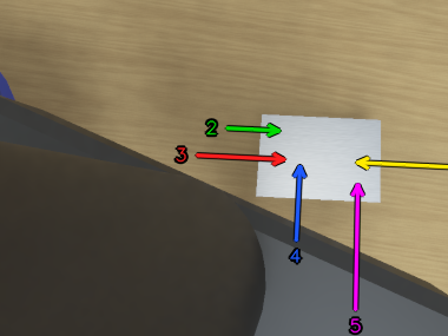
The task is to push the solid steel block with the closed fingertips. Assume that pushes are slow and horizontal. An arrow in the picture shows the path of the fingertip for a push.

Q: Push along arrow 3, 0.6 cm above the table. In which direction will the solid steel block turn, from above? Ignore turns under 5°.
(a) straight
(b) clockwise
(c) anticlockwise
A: a
